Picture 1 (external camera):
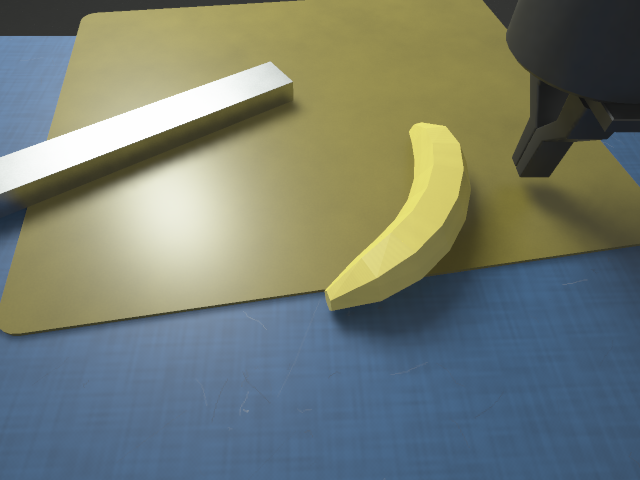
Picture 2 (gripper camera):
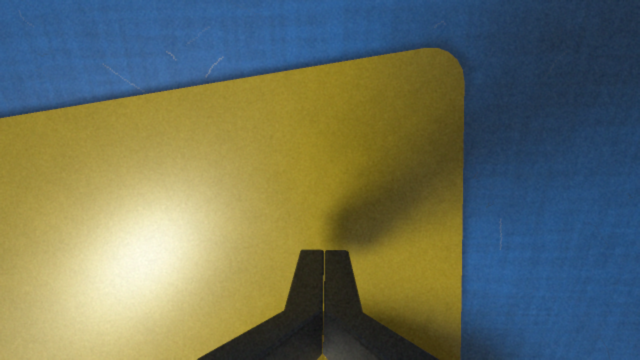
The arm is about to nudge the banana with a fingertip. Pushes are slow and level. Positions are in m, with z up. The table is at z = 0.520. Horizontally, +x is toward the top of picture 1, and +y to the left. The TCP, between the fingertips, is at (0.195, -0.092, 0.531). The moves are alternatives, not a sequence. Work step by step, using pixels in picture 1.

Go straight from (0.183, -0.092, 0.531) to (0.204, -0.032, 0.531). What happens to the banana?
Center of mass: (422, 206)
Path: (536, 183) to (415, 153)
Looking along the push, its line passes 0.037 m right of the center of mass.
Pushing on the right turns it counterclockwise.
Answer: It slides, and turns counterclockwise by about 30° (seen from above).

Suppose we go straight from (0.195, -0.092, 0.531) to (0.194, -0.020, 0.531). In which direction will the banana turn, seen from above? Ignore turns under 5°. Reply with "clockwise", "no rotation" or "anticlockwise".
Center of mass: (422, 206)
Path: (530, 166) to (395, 166)
Looking along the push, its line passes 0.029 m right of the center of mass.
Pushing on the right turns it counterclockwise.
Answer: anticlockwise

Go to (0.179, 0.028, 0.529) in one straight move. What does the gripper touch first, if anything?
Path of the gripper's tip: (530, 166) to (304, 188)
Height above the table: 0.011 m to 0.009 m
After 0.027 m, a finger hits the banana at (465, 161).
Answer: The banana

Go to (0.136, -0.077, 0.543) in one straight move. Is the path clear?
Path of the gripper's tip: (530, 166) to (547, 242)
Height above the table: 0.011 m to 0.023 m
Nothing is in the way.
Answer: Yes.
